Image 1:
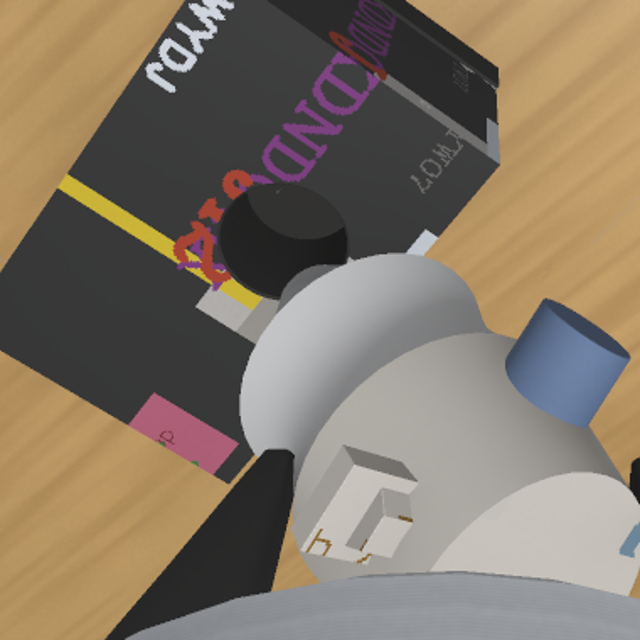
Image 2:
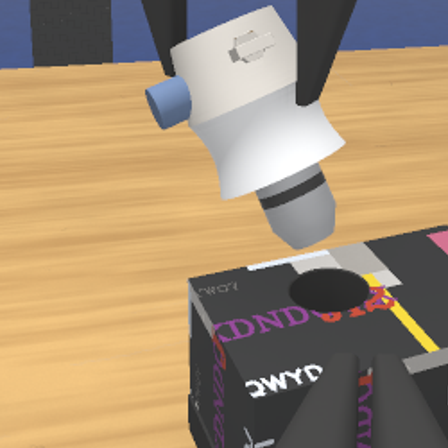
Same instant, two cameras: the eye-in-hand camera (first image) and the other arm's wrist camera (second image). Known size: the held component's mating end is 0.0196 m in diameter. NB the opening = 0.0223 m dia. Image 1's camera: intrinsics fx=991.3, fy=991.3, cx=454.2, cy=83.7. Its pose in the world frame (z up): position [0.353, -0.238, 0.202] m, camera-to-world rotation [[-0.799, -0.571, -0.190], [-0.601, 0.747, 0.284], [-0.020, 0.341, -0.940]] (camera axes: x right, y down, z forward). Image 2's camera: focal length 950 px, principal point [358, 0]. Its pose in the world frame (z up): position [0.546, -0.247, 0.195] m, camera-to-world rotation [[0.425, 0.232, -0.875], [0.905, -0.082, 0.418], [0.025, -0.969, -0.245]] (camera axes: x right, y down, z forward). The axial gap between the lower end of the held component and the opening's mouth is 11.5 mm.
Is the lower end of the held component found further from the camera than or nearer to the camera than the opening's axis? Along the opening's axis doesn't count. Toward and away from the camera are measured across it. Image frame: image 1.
further
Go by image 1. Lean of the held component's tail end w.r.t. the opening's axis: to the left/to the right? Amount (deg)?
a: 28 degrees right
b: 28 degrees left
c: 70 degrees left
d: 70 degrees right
a
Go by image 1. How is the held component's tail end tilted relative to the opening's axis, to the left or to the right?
right
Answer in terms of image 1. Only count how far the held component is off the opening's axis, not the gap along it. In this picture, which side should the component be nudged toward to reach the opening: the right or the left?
It should be nudged toward the left.
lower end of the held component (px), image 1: [315, 299]
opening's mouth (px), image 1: [283, 243]
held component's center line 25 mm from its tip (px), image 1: [378, 385]
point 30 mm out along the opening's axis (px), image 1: [245, 345]
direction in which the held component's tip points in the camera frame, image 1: [-0.47, -0.32, 0.82]
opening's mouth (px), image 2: [329, 289]
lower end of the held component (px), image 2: [314, 239]
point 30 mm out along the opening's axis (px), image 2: [331, 190]
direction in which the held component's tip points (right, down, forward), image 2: [0.40, 0.91, -0.02]
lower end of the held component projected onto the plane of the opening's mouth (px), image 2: [313, 276]
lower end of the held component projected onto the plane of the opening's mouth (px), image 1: [325, 263]
